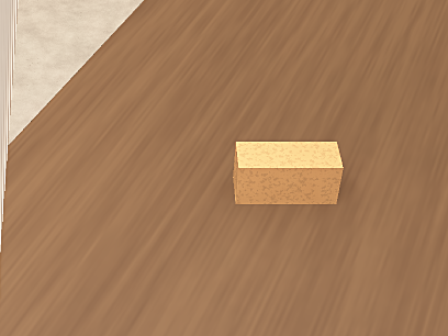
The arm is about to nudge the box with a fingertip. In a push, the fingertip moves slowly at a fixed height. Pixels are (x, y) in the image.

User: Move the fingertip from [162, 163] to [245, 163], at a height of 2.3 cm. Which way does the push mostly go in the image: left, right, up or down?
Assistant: right

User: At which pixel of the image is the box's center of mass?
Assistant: [286, 172]

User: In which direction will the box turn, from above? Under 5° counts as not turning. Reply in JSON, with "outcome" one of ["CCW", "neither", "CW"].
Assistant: {"outcome": "neither"}
